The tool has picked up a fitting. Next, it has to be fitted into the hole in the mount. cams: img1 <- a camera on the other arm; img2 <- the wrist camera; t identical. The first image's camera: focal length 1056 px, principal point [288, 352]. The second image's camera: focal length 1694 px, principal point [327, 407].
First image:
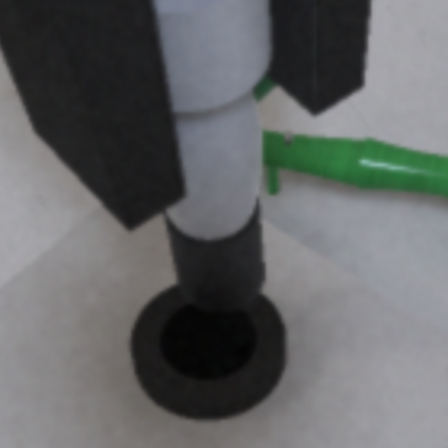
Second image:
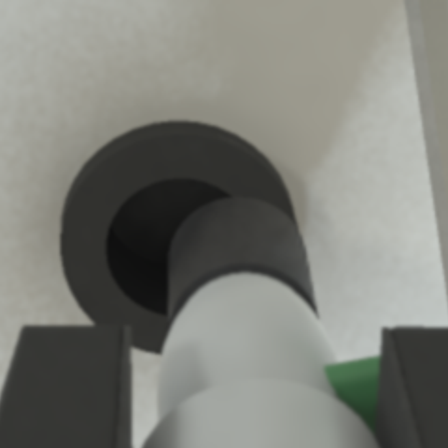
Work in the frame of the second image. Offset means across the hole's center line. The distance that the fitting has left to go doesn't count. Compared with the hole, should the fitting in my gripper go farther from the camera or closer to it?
It should go farther from the camera.
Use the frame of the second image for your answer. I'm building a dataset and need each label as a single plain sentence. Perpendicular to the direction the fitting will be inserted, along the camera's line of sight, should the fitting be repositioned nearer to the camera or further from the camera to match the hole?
It should be repositioned further from the camera.
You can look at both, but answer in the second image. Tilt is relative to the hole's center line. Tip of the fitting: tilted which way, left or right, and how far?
2° to the right
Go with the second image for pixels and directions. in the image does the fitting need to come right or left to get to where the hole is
left
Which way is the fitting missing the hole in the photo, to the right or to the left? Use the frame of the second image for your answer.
It's missing it to the right.
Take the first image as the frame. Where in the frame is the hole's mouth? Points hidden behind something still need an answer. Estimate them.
[208, 339]
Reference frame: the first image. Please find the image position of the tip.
[221, 277]
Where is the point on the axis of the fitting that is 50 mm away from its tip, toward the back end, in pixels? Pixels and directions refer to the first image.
[189, 52]
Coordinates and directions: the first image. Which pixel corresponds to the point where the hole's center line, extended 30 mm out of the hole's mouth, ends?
[195, 228]
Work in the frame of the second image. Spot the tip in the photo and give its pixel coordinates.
[237, 259]
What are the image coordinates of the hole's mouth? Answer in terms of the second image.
[180, 249]
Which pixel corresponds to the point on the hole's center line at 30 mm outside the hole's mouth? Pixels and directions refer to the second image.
[194, 364]
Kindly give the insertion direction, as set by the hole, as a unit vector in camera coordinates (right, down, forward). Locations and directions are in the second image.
[-0.12, -0.47, 0.88]
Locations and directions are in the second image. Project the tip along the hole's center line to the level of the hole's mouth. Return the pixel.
[231, 225]
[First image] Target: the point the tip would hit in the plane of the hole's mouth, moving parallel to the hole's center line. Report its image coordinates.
[224, 311]
